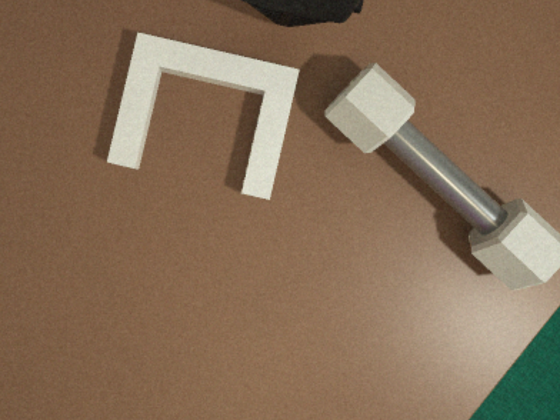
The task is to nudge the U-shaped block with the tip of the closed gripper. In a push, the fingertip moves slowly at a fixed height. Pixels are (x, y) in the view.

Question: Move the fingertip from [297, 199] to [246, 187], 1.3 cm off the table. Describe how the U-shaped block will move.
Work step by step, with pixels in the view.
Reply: In the view, it goes mostly left.
The center of mass is at [207, 102].
The push's line passes below the center of mass.
Pushing left, below the center of mass, turns it clockwise.
Answer: It slides, and turns clockwise by about 10° (seen from above).
